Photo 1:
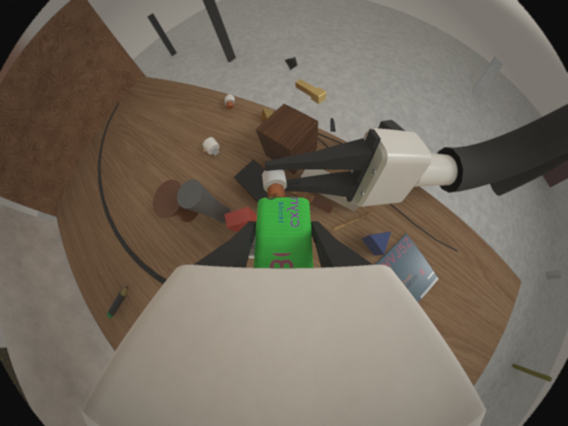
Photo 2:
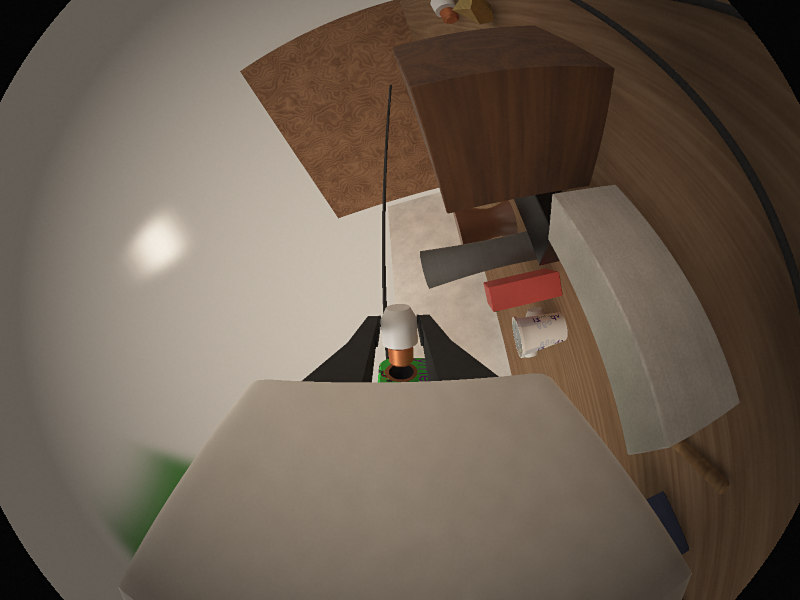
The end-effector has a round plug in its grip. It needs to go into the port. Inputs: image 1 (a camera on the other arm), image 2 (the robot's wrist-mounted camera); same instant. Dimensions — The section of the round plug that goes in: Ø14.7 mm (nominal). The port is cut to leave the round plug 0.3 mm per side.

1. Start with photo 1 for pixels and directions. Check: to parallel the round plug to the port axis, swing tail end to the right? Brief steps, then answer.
Tip at (277, 199)
30 mm back along its center line: (273, 172)
If it were straight, that would be at (277, 173)
The difference has a component of 4.6 px to the left
At about 1.07 px/mm, that's 4.6 / 1.07 = 4.3 mm
Its tail end leans asin(4.3 / 30) = 8° that way, so its tip points to the right
Answer: Yes
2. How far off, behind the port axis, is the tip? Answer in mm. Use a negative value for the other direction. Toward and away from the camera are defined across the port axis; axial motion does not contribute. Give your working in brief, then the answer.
Photo 1: tip at (277, 199), port at (277, 206)
Photo 2: tip at (401, 362), port at (401, 371)
Let g be the gap along the axis, d the offset away from photo 1's camera, and s the offset to the right in photo 1
s ≈ 0.0 mm
In photo 1 it looks 5.5 mm out along the axis: 0.84 g - 0.54 d = 5.5
In photo 2 it looks 0.3 mm across the axis (right is positive): 1.0 d + 0.04 s = 0.3
Solving: g = 6.7 mm, d = 0.3 mm
Answer: +0.3
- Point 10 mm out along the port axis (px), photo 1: (277, 196)
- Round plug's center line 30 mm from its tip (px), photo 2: (398, 315)
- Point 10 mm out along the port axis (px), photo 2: (401, 358)
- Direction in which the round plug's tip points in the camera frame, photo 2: [0.06, 0.96, 0.29]
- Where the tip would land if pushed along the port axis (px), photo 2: (401, 371)
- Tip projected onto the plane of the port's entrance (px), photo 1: (277, 206)
